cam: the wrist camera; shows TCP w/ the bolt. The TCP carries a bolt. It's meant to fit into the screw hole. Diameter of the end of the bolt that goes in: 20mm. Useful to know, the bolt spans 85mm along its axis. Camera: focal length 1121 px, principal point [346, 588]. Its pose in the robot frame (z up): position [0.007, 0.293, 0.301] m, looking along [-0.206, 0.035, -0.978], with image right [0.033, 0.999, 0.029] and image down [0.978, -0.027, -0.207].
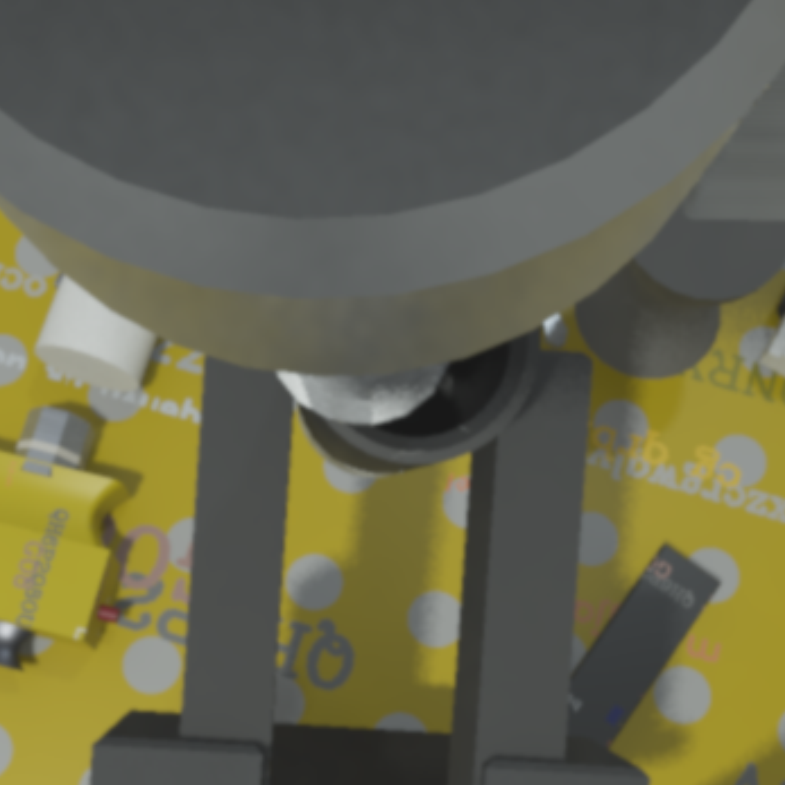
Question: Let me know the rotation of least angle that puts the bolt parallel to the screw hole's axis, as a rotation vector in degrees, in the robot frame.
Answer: [-4, 6, 1]

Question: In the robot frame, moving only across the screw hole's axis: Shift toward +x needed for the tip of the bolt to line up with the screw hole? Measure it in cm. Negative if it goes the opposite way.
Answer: 0.0
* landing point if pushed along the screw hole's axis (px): [359, 344]
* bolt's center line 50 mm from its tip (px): [350, 143]
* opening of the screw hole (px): [418, 340]
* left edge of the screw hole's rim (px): [324, 340]

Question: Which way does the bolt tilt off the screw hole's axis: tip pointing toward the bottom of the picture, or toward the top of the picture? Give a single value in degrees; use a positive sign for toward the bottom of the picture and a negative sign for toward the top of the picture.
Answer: 5.6

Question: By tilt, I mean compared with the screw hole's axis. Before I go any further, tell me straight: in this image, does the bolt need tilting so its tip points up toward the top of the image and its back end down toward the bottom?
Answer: Yes

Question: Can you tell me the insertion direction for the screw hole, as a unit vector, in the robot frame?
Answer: [-0.28, -0.01, -0.96]
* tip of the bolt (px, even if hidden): [362, 336]
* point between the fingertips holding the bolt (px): [335, 74]
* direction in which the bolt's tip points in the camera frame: [0.03, 0.02, 1.00]

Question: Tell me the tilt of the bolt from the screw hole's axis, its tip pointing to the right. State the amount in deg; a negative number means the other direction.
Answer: 4.3
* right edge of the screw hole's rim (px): [513, 341]
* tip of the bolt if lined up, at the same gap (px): [425, 333]
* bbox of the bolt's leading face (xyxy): [278, 253, 446, 419]

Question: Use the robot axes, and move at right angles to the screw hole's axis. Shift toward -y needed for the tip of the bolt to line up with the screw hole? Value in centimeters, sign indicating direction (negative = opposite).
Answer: -0.7

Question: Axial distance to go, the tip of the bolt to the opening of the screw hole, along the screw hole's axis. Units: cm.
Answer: Unclear when looking along the axis: about 0 to 1 cm. A look from the side would help.
